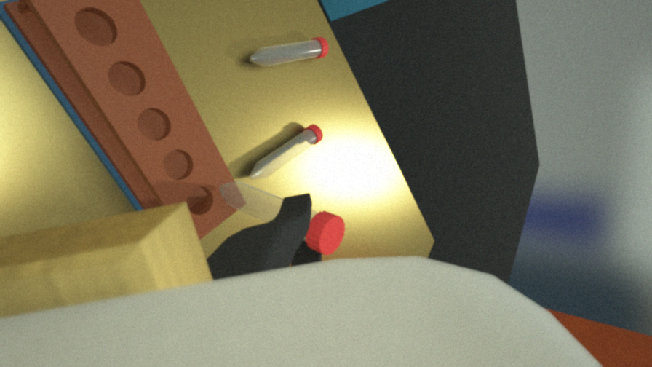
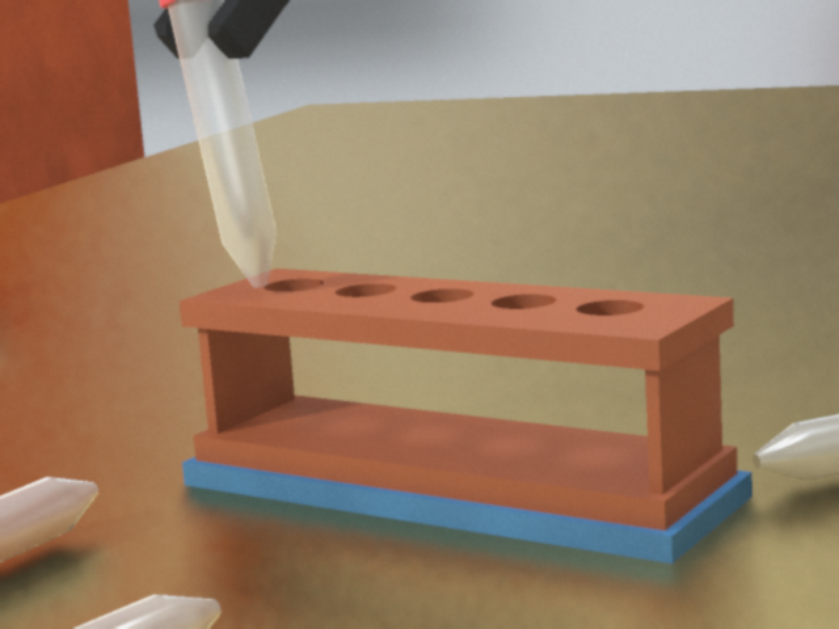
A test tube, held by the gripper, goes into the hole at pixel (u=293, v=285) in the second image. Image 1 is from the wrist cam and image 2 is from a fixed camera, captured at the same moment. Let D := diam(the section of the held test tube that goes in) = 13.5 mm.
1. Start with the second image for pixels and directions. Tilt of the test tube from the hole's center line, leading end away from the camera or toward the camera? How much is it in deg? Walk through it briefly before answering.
If it were straight, the test tube would be seen about 78° from end-on
It's seen about 87° from end-on
Its tail end leans 87 - 78 = 9° away from the camera, so its leading end points toward the camera
So: Toward, 9 degrees
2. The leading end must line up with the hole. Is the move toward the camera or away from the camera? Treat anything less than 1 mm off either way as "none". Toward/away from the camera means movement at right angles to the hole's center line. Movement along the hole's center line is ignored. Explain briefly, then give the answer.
The second image: leading end at [260, 286], hole at [293, 285]
The first image: leading end at [221, 187], hole at [200, 200]
Let g be the gap along the axis, d the offset away from the second image's camera, and s the offset to the right in the second image
s ≈ -8.1 mm
In the second image it looks 0.4 mm out along the axis: 0.98 g + 0.2 d = 0.4
In the first image it looks -9.2 mm across the axis (down is positive): 0.99 d - 0.12 s = -9.2
Solving: g = 2.5 mm, d = -10.3 mm
So: Away
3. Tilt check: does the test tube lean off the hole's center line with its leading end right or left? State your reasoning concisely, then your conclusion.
Leading end at [260, 286]
50 mm back along its center line: [214, 85]
If it were straight, that would be at [241, 81]
The difference has a component of 27.7 px left
At about 4.19 px/mm, that's 27.7 / 4.19 = 6.6 mm
Its tail end leans asin(6.6 / 50) = 8° that way, so its leading end points right
So: Right
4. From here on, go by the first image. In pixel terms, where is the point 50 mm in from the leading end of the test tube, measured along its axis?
[284, 215]
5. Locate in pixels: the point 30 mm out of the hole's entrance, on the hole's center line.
[231, 206]
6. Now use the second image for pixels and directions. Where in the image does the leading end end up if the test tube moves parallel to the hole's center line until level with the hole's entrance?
[261, 296]
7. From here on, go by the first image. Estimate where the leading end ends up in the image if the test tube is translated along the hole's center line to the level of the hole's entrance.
[219, 187]
